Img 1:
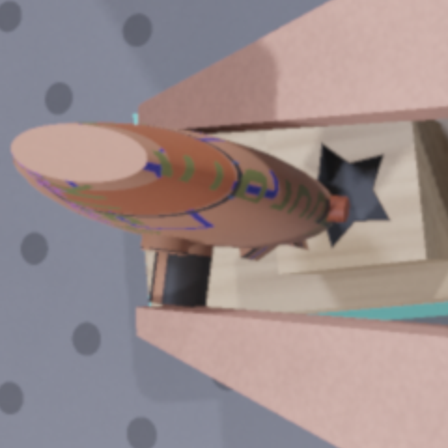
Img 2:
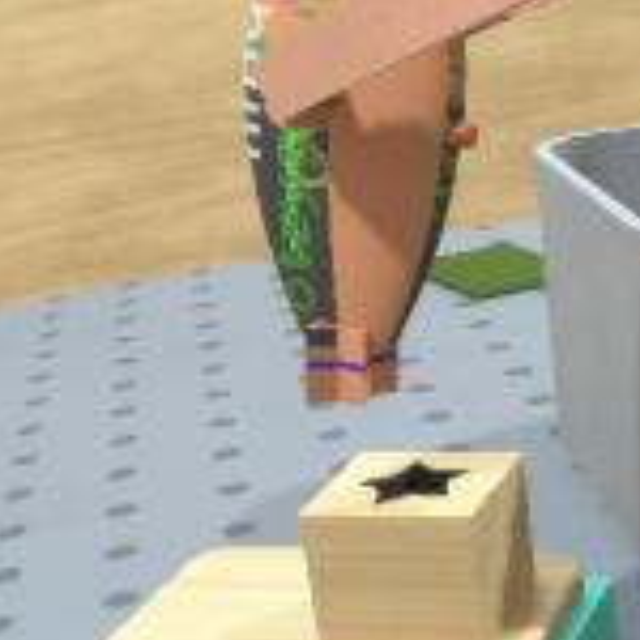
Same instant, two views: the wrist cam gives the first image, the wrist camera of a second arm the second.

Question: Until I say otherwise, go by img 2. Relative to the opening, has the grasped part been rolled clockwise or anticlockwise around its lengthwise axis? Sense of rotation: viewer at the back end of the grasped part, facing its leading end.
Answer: Clockwise
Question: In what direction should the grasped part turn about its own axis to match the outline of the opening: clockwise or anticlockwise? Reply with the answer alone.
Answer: Anticlockwise
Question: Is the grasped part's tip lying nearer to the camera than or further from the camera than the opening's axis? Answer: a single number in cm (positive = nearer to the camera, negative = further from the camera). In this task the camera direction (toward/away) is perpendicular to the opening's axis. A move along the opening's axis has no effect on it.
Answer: 0.1
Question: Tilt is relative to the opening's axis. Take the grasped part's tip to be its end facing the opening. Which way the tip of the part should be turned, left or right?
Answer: It should be turned to the right.
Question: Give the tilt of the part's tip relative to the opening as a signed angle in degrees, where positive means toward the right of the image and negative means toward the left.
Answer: -7.1°
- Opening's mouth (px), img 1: [343, 193]
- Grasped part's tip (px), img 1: [277, 220]
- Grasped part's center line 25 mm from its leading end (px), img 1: [227, 203]
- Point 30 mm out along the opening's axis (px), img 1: [270, 179]
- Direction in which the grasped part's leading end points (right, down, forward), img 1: [0.33, 0.10, 0.94]
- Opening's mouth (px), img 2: [413, 482]
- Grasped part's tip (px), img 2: [347, 392]
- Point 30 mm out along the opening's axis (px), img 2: [386, 261]
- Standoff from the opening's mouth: 1.4 cm
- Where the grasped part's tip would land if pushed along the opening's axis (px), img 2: [361, 493]
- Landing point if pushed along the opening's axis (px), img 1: [310, 224]
